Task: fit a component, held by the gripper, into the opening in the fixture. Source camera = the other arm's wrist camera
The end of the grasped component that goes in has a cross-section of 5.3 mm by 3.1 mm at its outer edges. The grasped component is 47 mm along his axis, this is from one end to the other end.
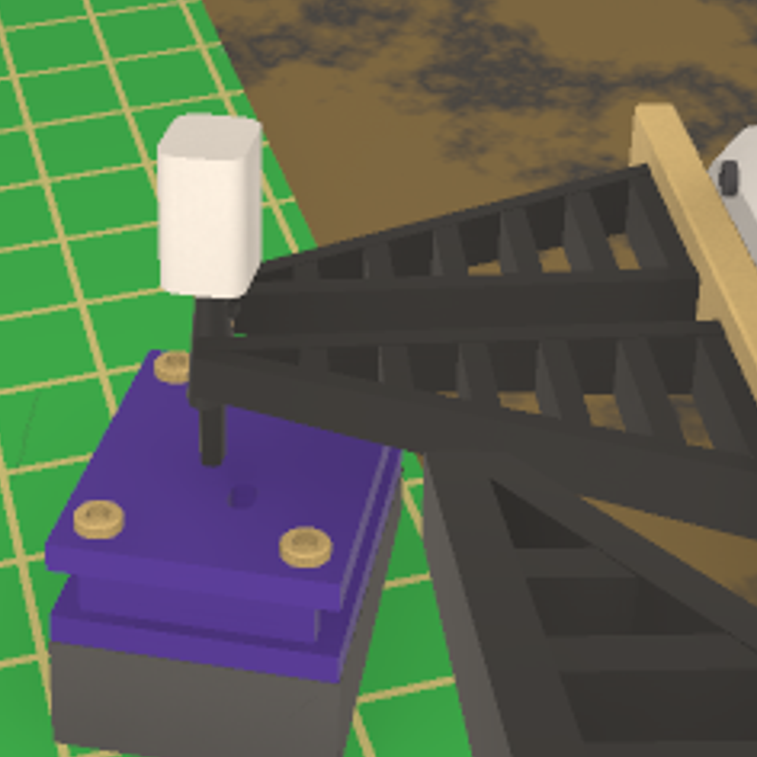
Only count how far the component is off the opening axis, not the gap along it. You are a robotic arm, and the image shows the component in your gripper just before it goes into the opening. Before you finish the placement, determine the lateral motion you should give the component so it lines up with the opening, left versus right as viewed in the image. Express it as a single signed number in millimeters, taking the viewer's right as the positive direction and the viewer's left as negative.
+4 mm
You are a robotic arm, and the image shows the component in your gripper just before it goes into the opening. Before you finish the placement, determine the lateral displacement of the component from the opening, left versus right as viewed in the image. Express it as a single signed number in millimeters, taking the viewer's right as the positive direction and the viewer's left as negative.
-4 mm
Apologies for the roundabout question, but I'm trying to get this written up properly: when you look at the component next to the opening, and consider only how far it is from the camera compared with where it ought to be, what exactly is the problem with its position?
It's too far from the camera
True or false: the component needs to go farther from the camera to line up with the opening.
False
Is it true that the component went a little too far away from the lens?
Yes
